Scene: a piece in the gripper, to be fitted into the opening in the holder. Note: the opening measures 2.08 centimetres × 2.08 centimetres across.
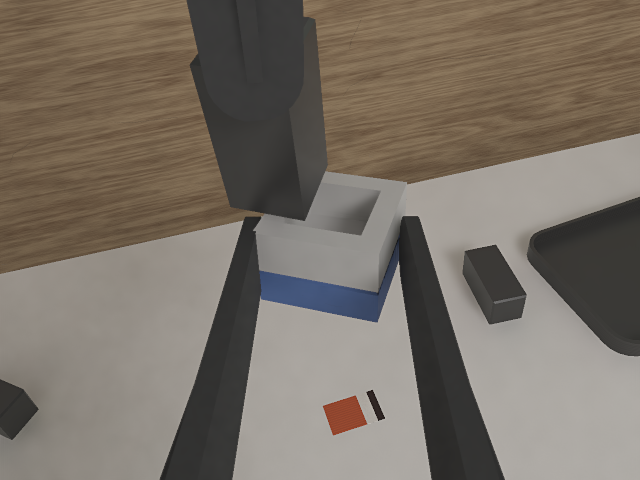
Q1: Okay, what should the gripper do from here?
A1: Tilt the piece's rear end 2 deg right and 14 deg away from the camera, pivoting on its tip. Move the piece 14 mm right and 6 mm towards the camera. Then slide it straight in.
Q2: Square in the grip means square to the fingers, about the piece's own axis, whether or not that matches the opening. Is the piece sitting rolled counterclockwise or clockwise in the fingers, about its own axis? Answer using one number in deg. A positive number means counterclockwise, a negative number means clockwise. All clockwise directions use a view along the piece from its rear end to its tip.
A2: -26
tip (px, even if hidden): (280, 188)
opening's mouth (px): (333, 206)
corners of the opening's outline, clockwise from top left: (308, 180), (381, 190), (361, 235), (282, 222)
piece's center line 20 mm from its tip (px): (270, 131)
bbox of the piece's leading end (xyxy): [235, 159, 323, 220]
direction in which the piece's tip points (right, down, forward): [0.07, 0.62, 0.78]
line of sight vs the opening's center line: 56 deg
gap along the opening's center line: 3 mm
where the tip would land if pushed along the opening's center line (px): (281, 196)
